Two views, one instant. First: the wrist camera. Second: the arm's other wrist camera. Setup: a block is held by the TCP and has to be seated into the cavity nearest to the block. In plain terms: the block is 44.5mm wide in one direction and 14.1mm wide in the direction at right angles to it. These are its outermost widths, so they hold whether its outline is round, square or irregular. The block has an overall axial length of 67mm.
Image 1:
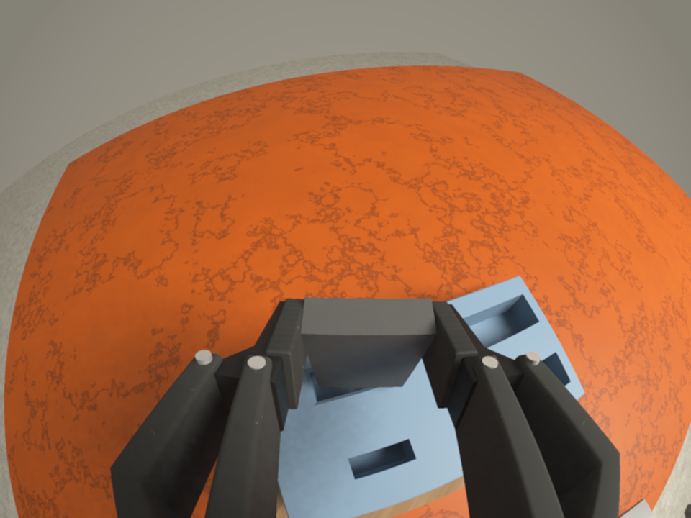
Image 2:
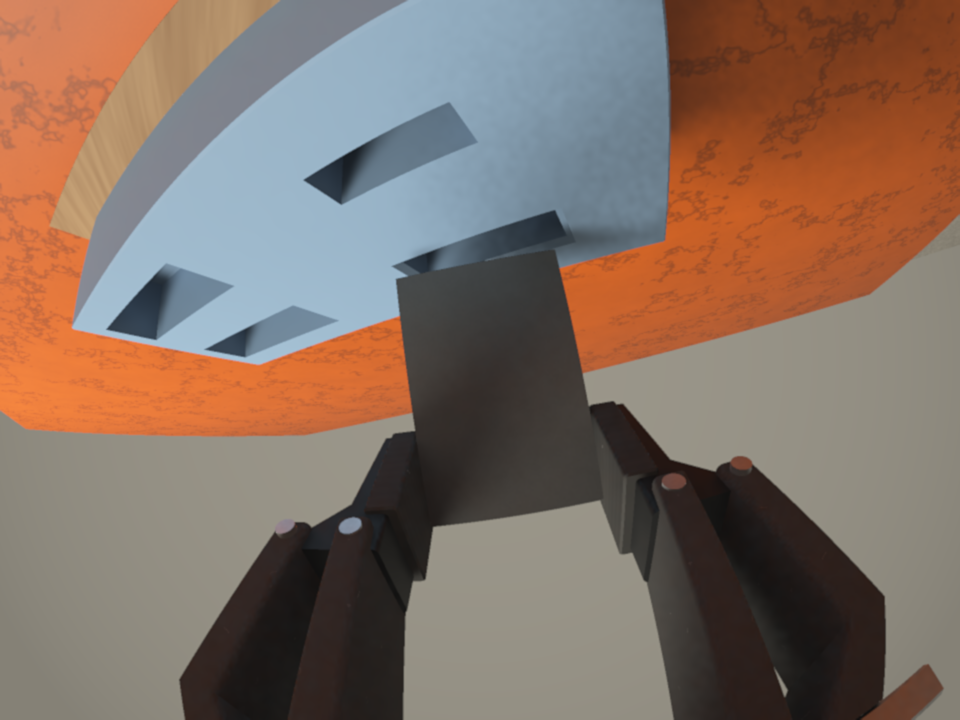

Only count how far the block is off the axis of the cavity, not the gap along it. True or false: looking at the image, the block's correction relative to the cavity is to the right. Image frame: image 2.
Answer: True
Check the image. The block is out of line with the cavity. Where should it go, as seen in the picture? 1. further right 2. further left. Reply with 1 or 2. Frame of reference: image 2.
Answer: 1
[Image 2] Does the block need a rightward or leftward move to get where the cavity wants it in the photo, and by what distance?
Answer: Rightward, 3.2 mm
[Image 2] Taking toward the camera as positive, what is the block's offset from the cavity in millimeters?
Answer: 1.7 mm
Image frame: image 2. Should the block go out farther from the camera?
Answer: Yes
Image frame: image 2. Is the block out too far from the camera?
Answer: No
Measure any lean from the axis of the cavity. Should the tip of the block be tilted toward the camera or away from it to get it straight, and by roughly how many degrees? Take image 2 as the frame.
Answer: Away from the camera, 3°
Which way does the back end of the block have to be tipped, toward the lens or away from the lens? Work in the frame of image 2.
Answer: Toward the lens
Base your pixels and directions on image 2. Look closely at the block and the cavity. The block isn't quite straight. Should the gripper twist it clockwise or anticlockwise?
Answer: anticlockwise
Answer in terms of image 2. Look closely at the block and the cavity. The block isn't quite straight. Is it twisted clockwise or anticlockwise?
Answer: clockwise
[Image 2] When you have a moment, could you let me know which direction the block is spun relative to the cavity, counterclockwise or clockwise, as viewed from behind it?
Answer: Clockwise
